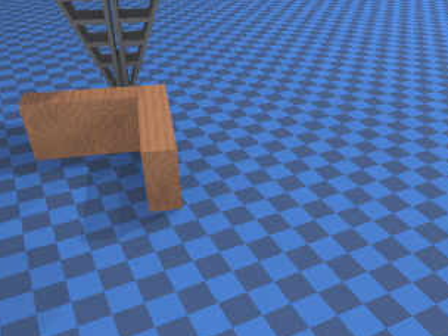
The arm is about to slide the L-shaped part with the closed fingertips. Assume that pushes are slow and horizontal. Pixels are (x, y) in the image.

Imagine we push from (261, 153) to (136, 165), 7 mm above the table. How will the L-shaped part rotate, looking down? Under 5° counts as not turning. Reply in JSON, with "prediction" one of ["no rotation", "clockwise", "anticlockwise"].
{"prediction": "clockwise"}
